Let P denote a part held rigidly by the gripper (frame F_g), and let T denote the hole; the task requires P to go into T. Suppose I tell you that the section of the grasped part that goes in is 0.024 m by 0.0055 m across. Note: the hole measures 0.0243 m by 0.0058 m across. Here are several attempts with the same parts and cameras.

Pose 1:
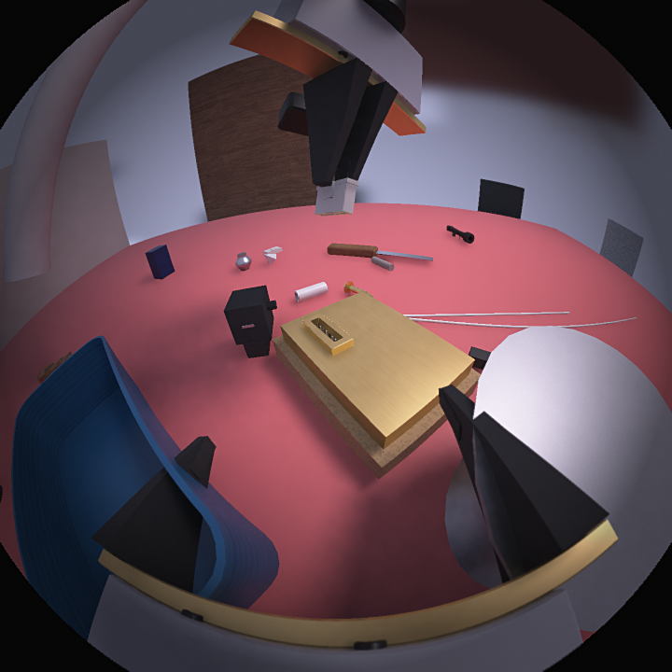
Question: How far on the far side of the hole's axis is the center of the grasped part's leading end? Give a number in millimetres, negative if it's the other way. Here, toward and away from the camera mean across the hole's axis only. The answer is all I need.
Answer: 4.7
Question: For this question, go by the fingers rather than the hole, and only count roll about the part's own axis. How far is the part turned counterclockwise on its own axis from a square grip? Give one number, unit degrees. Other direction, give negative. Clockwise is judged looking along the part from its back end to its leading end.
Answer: -12
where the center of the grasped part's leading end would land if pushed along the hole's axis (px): [339, 322]

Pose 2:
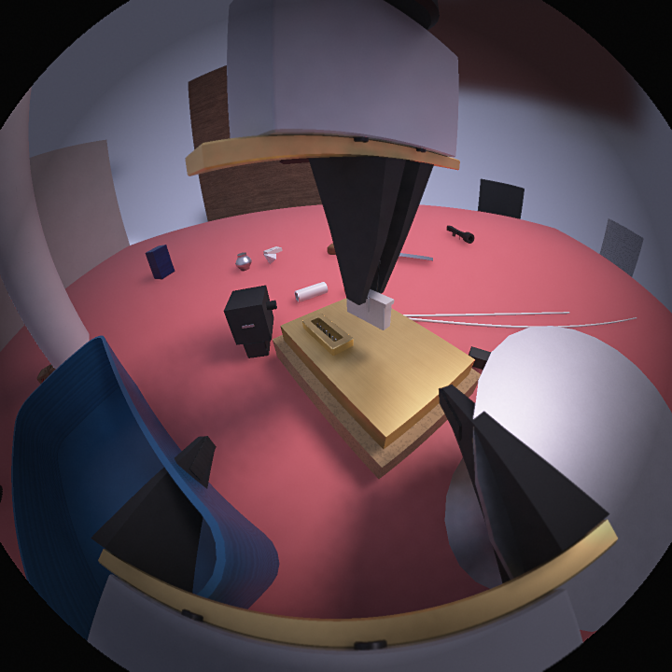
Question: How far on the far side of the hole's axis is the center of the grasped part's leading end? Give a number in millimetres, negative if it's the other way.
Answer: -7.7
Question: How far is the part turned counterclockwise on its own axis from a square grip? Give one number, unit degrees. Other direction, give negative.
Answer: 0
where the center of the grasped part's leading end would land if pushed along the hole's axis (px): [367, 335]

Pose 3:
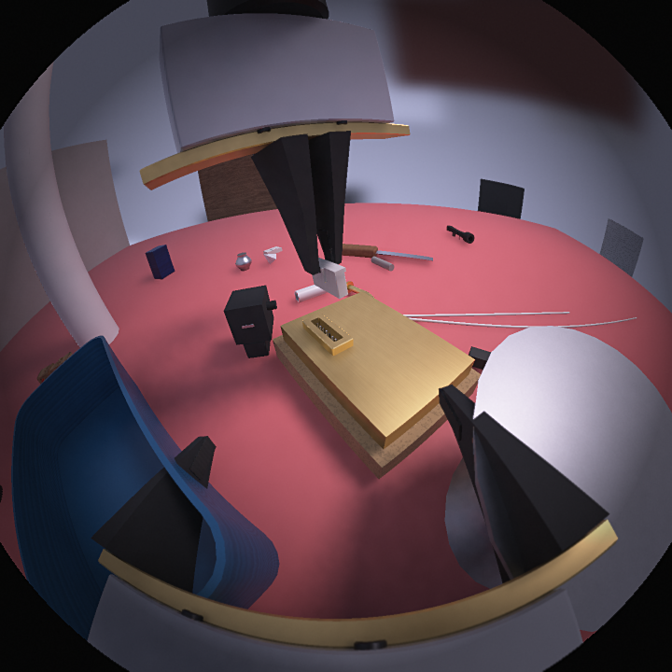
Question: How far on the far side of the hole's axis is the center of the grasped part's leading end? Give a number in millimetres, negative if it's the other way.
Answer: 4.7
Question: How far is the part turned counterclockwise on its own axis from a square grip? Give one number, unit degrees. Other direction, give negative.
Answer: 0
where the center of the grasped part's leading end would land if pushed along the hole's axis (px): [333, 323]

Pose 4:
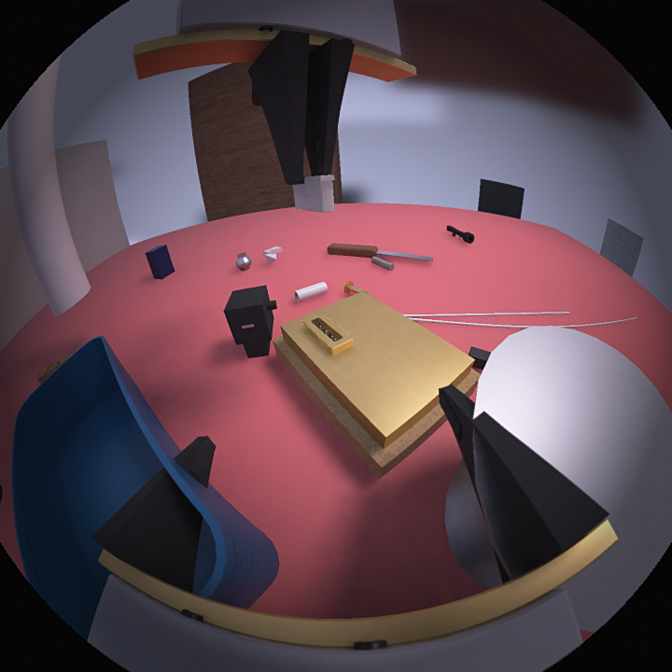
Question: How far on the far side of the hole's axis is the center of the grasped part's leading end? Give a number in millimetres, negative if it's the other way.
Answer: 0.0
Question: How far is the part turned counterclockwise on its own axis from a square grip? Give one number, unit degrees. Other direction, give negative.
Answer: 0
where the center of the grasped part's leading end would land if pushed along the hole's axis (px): [326, 328]

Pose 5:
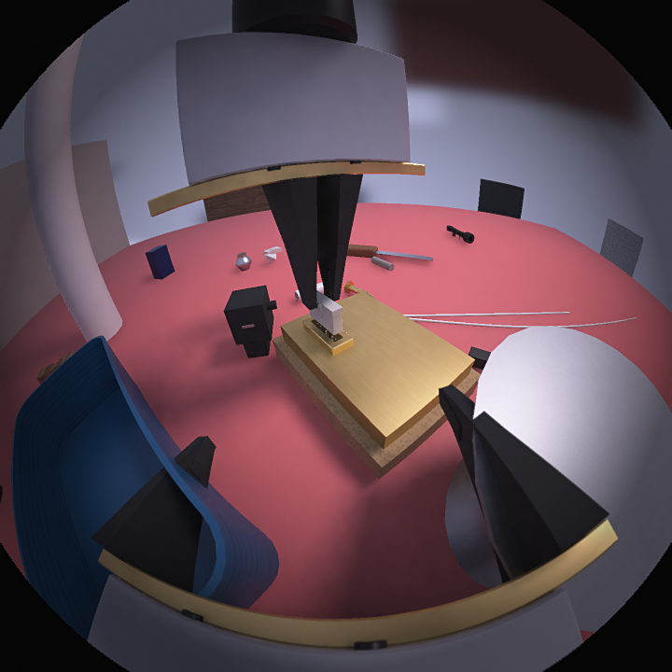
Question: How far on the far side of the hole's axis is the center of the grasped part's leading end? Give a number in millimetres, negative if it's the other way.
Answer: 0.0
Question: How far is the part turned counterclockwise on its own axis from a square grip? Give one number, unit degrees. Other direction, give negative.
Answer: 4
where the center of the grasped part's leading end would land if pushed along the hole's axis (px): [326, 328]

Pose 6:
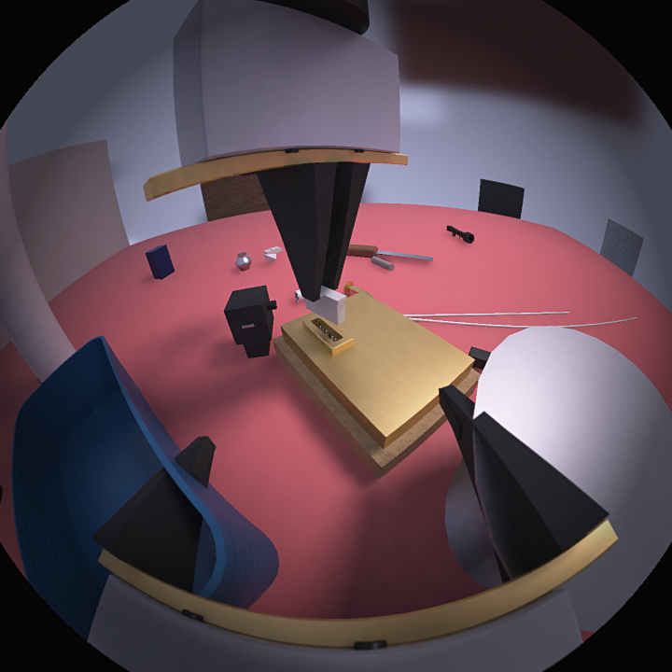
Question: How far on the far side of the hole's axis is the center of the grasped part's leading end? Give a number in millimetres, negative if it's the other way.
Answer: 0.0
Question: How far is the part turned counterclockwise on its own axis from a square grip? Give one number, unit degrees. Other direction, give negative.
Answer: 0
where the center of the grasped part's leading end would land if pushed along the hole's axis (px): [326, 328]

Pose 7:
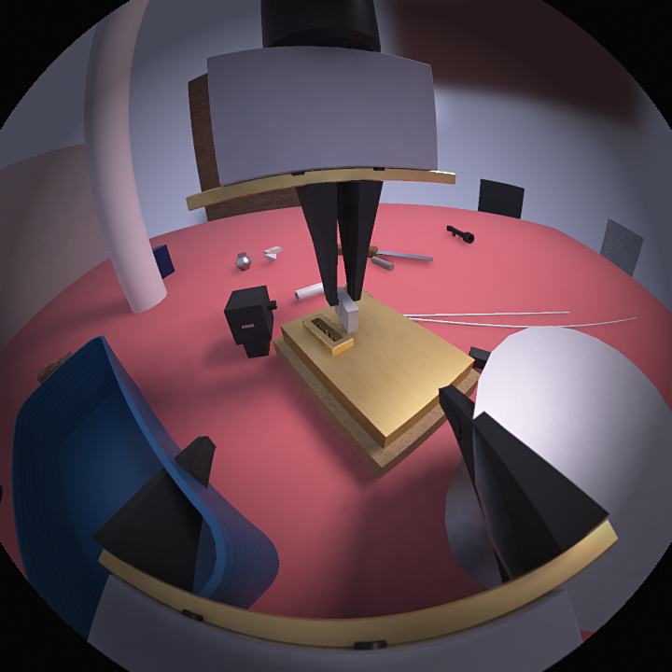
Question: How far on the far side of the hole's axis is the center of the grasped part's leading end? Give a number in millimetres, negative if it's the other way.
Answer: 5.8
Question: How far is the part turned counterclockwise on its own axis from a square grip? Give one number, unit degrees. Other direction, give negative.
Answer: 0
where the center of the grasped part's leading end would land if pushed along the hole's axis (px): [345, 321]

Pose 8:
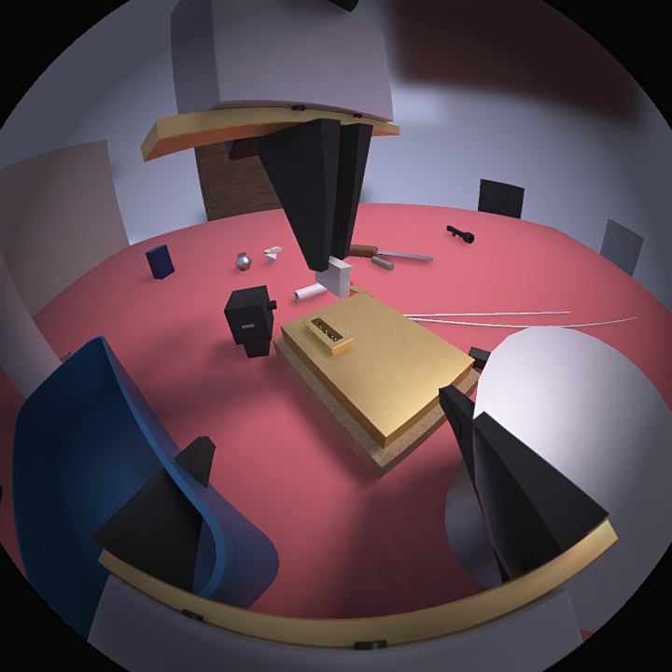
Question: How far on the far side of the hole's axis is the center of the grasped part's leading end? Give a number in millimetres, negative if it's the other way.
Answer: -0.9
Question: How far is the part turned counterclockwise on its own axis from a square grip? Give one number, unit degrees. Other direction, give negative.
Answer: -22
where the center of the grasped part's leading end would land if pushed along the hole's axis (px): [334, 328]
